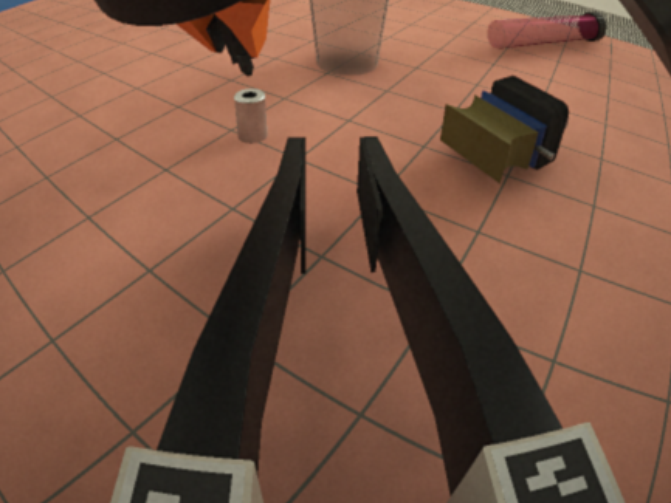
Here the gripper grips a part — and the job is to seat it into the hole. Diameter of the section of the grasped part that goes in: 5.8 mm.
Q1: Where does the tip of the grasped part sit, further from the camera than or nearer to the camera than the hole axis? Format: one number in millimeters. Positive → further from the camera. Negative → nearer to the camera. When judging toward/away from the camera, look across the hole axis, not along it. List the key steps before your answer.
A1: Tip at (249, 75), hole at (249, 95)
Gap along the axis ≈ 11.6 mm
Pushed straight in, it lands at (251, 100)
Its miss has a component of 5.2 px nearer to the camera
Scale that way ≈ 1.06 px/mm
Offset = 5.2 / 1.06 = 4.9 mm
Answer: -4.9
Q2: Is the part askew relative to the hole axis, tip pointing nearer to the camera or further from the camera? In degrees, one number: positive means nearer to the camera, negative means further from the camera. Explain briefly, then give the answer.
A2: Tip at (249, 75)
10 mm back along its center line: (242, 54)
If it were straight, that would be at (248, 52)
The difference has a component of 0.5 px nearer to the camera
At about 0.9 px/mm, that's 0.5 / 0.9 = 0.6 mm
Its upper end leans asin(0.6 / 10) = 3° that way, so its tip points further from the camera
Answer: -3
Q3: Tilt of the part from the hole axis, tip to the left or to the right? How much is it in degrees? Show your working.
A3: Tip at (249, 75)
10 mm back along its center line: (242, 54)
If it were straight, that would be at (248, 52)
The difference has a component of 6.1 px to the left
At about 2.5 px/mm, that's 6.1 / 2.5 = 2.4 mm
Its upper end leans asin(2.4 / 10) = 14° that way, so its tip points to the right
Answer: Right, 14 degrees
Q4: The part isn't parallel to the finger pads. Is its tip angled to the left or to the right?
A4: Right
